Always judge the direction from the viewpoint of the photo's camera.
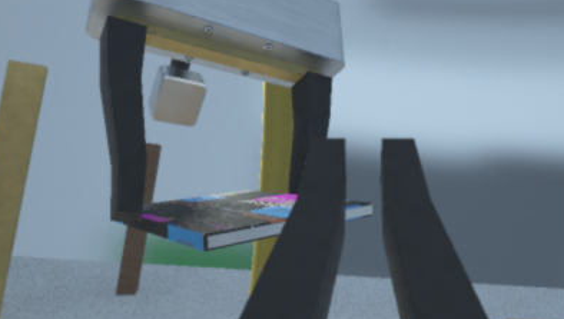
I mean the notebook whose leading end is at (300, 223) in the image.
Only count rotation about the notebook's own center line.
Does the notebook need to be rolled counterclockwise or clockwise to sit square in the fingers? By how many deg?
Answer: Clockwise, 12 deg
